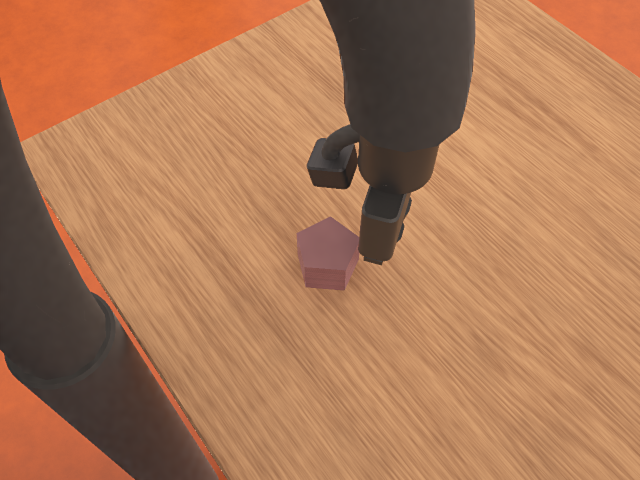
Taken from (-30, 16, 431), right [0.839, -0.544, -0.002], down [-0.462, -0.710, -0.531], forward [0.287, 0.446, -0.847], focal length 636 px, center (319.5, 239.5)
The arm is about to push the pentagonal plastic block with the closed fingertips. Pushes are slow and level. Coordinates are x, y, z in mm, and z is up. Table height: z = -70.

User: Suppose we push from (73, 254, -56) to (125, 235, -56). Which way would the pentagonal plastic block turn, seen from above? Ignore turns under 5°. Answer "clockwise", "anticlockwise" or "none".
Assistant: anticlockwise
